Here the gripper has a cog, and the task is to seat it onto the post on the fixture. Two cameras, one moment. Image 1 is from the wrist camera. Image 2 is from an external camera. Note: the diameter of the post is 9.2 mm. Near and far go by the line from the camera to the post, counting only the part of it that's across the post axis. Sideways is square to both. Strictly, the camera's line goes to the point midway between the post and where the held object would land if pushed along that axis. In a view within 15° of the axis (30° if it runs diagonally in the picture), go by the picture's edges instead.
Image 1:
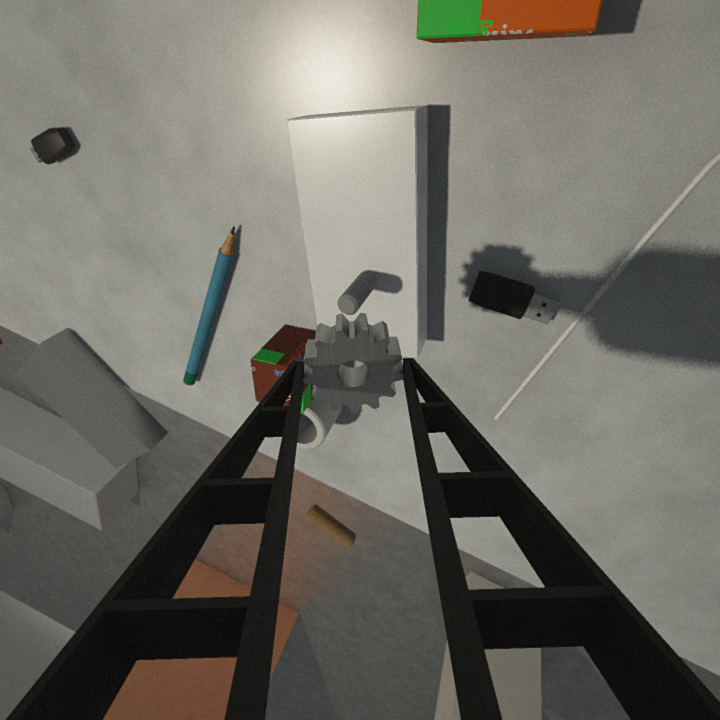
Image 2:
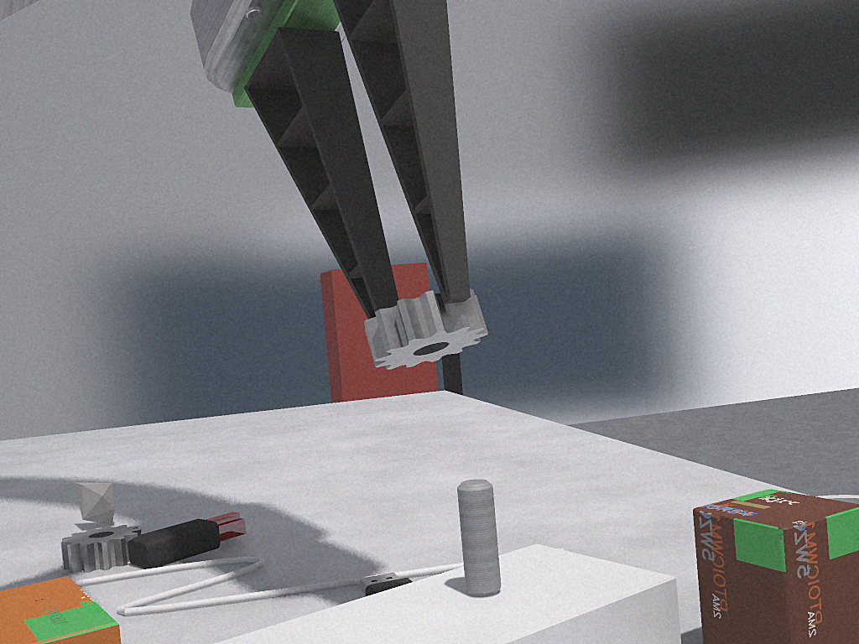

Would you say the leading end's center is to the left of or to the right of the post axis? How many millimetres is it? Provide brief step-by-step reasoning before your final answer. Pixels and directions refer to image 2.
Leading end at [431, 348], post at [474, 481]
Gap along the axis ≈ 34.3 mm
Pushed straight on, it lands at [442, 475]
Its miss has a component of 31.7 px to the left
Scale that way ≈ 3.8 px/mm
Offset = 31.7 / 3.8 = 8.3 mm
So: 8.3 mm left
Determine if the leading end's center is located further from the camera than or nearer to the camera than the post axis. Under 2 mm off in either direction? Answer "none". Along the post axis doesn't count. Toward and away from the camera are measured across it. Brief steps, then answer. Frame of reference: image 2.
Image 2: leading end at [431, 348], post at [474, 481]
Image 1: leading end at [352, 355], post at [346, 306]
Let g be the gap along the axis, d the offset away from image 2's camera, and s the offset to the right in image 2
s ≈ -8.3 mm
In image 2 it looks 36.0 mm out along the axis: 0.98 g + 0.2 d = 36.0
In image 1 it looks 11.7 mm across the axis (right is positive): 1.0 d + 0.04 s = 11.7
Solving: g = 34.3 mm, d = 12.0 mm
So: further
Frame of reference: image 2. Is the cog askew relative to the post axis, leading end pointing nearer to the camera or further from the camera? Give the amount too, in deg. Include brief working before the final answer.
If it were straight, the cog would be seen about 87° from end-on
It's seen about 103° from end-on
Its back end leans 103 - 87 = 16° further from the camera, so its leading end points nearer to the camera
So: 16 degrees nearer
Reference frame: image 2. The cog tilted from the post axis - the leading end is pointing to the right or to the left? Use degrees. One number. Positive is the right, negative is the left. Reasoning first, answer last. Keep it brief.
Leading end at [431, 348]
10 mm back along its center line: [421, 314]
If it were straight, that would be at [428, 311]
The difference has a component of 7.4 px to the left
At about 3.71 px/mm, that's 7.4 / 3.71 = 2.0 mm
Its back end leans asin(2.0 / 10) = 12° that way, so its leading end points to the right
So: 12
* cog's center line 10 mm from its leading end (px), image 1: [353, 372]
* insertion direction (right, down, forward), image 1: [0.32, -0.54, 0.78]
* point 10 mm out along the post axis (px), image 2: [471, 443]
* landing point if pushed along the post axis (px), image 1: [381, 310]
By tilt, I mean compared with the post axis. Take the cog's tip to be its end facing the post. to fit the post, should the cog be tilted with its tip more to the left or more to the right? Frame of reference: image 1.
right
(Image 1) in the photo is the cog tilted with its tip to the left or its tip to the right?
left
